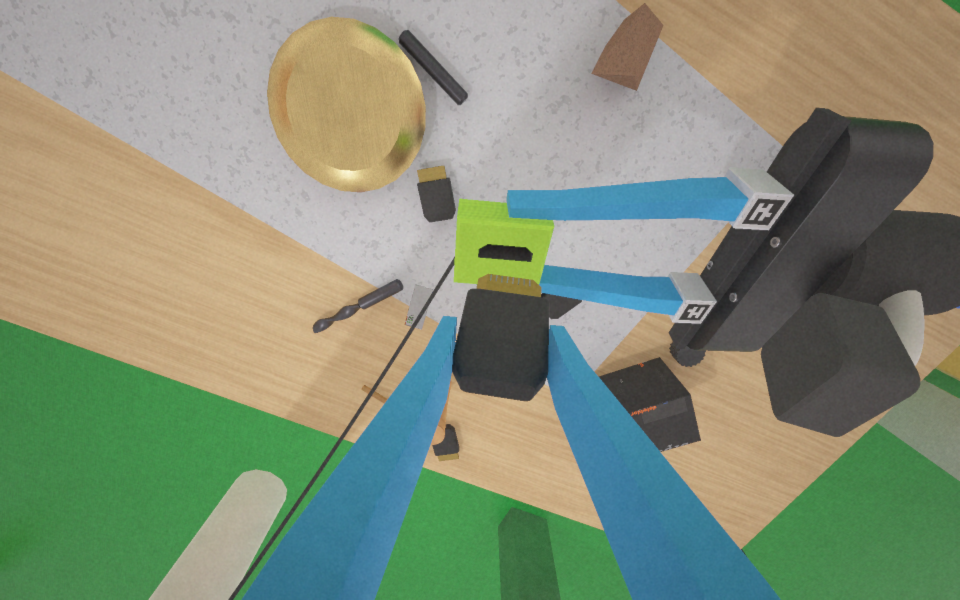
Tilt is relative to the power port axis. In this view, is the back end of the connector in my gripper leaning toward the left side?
Yes

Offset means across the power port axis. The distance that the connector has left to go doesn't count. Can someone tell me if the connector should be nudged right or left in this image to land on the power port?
It should be nudged left.

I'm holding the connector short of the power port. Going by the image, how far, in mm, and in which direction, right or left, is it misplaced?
1.0 mm, right

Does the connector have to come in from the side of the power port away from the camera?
No

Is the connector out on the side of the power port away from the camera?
No
